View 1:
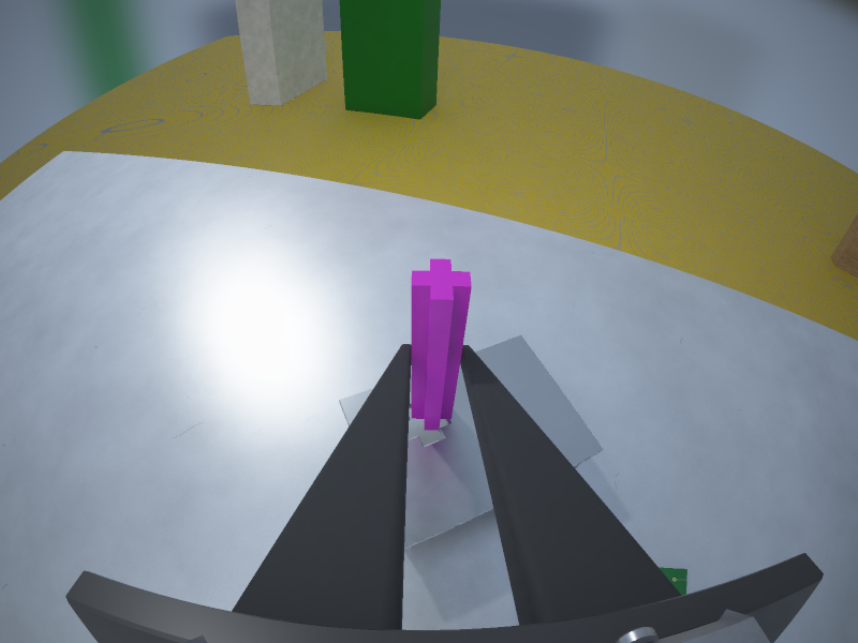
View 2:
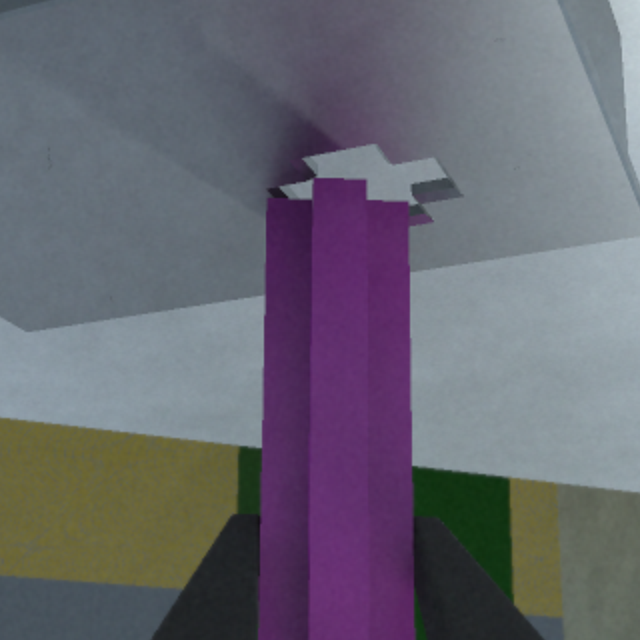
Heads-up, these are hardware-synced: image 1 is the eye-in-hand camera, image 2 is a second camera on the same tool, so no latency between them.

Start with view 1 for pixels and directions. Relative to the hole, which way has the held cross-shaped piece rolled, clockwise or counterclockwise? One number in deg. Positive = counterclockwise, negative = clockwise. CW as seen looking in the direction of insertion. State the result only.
-24

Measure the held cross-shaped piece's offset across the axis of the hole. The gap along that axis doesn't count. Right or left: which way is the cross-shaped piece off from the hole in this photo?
It's off to the right.

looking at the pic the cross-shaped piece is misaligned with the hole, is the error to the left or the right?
to the right

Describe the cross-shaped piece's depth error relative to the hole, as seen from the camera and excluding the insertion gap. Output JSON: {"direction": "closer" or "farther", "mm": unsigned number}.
{"direction": "farther", "mm": 5}

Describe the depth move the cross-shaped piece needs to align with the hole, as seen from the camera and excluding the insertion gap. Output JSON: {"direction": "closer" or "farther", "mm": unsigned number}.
{"direction": "closer", "mm": 5}

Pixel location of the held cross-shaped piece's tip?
[431, 412]

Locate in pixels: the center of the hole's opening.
[423, 422]

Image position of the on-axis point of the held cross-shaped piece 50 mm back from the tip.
[436, 338]

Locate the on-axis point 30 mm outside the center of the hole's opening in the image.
[425, 383]

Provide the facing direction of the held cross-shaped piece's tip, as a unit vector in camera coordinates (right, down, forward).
[-0.03, 0.66, 0.75]

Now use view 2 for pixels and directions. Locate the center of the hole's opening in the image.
[365, 192]

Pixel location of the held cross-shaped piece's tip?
[336, 211]

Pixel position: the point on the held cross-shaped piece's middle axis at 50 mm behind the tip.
[335, 627]

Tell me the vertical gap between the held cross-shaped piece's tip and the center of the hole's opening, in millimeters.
0 mm

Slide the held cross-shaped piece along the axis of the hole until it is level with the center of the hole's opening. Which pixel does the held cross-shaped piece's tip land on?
[336, 210]

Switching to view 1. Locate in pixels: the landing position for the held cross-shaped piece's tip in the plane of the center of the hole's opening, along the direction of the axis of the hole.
[431, 412]
